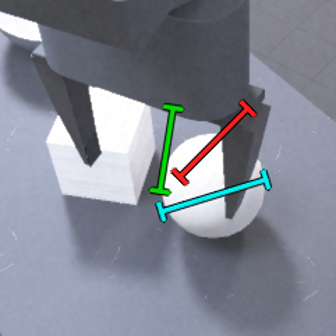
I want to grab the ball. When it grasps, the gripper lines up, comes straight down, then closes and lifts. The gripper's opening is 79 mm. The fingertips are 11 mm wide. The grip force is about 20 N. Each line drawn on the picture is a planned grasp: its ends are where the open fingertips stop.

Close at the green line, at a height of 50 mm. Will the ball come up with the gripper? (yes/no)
no
